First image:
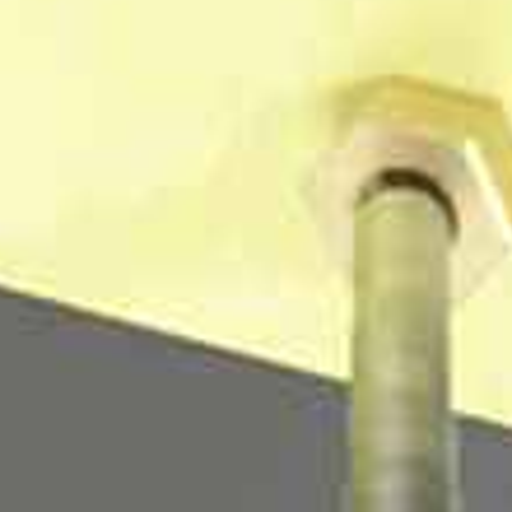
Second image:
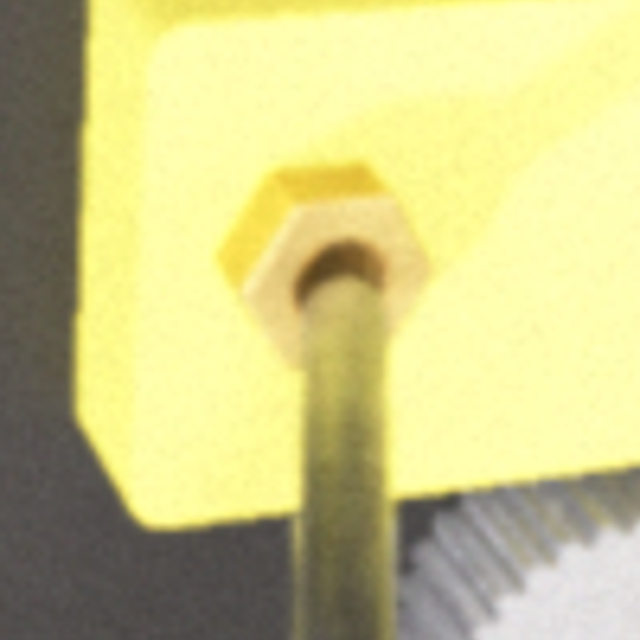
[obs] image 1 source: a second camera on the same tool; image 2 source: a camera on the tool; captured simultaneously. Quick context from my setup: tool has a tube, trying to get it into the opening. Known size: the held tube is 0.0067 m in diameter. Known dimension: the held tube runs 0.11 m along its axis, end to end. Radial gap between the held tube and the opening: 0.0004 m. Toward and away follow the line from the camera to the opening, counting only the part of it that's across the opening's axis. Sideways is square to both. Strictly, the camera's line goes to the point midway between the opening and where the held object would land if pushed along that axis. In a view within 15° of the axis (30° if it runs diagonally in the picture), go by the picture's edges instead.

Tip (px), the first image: (401, 232)
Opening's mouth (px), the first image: (404, 216)
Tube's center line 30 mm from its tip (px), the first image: (401, 474)
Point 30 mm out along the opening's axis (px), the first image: (234, 441)
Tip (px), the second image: (345, 317)
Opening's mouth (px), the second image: (342, 286)
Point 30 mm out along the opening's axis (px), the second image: (497, 476)
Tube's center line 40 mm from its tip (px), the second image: (345, 624)
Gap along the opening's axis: 3.4 mm
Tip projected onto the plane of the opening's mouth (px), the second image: (329, 297)
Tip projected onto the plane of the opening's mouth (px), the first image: (418, 209)
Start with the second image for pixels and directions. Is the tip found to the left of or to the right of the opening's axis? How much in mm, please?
Left, 1.3 mm
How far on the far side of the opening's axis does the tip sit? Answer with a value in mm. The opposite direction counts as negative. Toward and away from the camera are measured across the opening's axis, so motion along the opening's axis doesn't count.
0.1
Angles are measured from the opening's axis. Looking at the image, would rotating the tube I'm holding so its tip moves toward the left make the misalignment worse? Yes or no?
No
